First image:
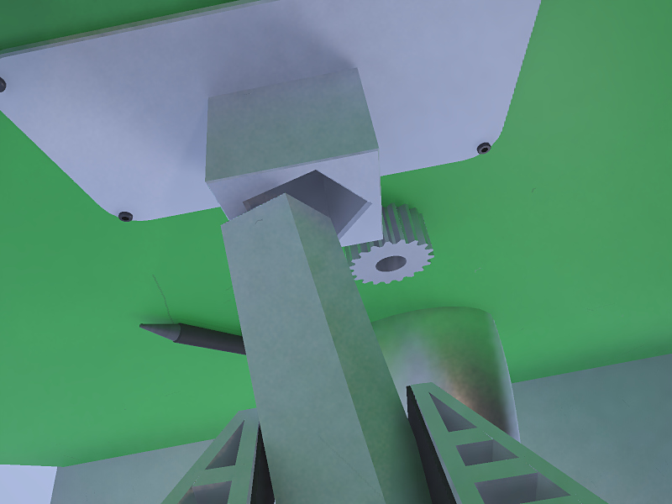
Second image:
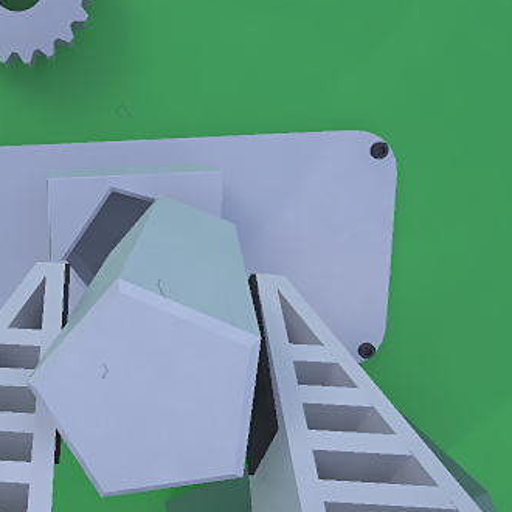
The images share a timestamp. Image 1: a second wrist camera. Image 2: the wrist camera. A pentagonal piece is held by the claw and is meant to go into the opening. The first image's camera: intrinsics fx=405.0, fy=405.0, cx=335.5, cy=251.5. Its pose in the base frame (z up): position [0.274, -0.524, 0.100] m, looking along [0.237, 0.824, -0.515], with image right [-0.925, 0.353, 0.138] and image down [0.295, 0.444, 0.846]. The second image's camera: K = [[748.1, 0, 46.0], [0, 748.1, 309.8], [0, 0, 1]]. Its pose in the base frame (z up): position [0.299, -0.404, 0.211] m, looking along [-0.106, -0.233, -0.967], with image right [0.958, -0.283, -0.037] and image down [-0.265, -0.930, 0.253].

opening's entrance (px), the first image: (307, 215)
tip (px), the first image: (274, 229)
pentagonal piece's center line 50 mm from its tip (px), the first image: (328, 416)
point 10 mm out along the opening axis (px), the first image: (311, 246)
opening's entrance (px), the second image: (135, 257)
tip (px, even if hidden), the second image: (176, 257)
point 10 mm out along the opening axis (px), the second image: (139, 265)
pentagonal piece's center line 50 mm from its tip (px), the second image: (164, 313)
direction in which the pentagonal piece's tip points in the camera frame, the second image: [0.20, -0.26, 0.94]
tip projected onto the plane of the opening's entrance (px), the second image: (174, 255)
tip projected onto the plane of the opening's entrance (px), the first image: (274, 222)
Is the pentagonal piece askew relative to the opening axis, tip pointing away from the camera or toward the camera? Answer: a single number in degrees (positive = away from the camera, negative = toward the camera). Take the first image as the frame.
2
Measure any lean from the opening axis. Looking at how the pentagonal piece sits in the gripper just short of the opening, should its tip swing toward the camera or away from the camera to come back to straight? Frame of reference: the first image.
Its tip should swing 2° toward the camera.
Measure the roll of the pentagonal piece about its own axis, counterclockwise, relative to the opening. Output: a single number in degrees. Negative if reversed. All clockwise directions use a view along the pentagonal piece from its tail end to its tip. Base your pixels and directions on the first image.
-5
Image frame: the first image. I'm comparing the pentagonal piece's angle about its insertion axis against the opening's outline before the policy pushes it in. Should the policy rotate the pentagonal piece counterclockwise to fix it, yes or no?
Yes.
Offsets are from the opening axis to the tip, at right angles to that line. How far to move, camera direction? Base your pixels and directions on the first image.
1.7 mm toward the camera.
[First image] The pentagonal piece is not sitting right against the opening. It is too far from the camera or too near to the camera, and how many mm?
Too far from the camera, by 1.7 mm.
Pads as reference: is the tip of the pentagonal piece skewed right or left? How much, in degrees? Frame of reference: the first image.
left, 10 degrees
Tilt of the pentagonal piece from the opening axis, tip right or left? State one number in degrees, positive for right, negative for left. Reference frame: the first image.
-9
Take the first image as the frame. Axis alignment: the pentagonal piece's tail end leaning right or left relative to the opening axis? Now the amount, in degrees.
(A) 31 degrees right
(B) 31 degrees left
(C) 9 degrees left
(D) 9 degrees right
D
